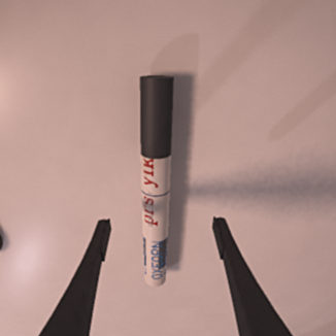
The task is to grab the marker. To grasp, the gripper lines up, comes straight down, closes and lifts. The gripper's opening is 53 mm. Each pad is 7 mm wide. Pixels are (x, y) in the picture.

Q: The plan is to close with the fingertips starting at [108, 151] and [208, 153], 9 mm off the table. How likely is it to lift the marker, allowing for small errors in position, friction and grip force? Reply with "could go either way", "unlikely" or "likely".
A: could go either way
